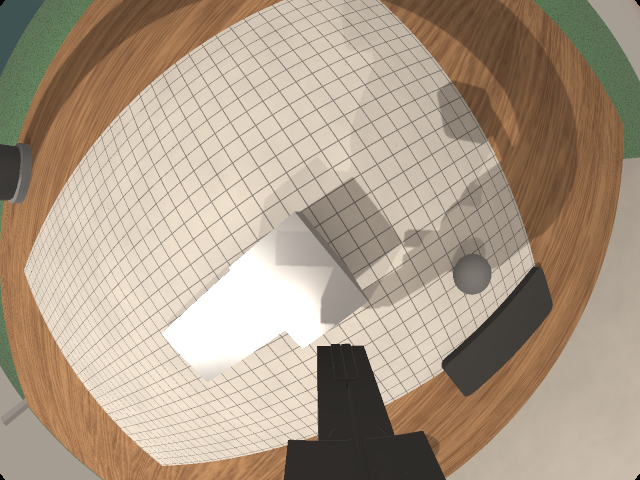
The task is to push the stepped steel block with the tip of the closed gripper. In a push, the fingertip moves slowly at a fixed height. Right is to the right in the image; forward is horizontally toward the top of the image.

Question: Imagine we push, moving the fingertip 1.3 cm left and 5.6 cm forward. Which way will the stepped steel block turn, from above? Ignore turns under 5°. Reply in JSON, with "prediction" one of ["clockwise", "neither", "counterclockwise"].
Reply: {"prediction": "counterclockwise"}
